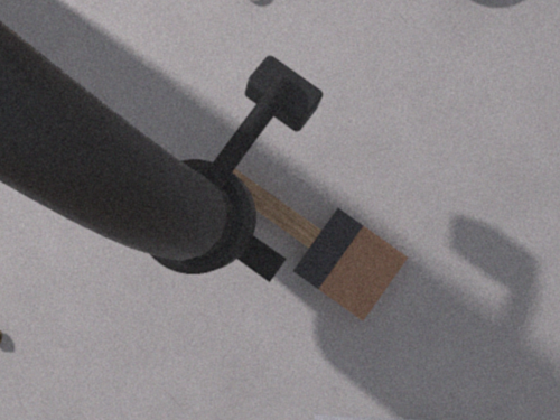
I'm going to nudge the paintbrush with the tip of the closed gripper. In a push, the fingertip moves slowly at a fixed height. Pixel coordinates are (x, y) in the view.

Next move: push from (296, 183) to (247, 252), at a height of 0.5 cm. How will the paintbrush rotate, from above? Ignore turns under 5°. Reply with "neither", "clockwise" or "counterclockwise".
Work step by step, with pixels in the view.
In the view, it goes mostly down.
The center of mass is at (321, 243).
The push's line passes left of the center of mass.
Pushing down, left of the center of mass, turns it counterclockwise.
Answer: counterclockwise
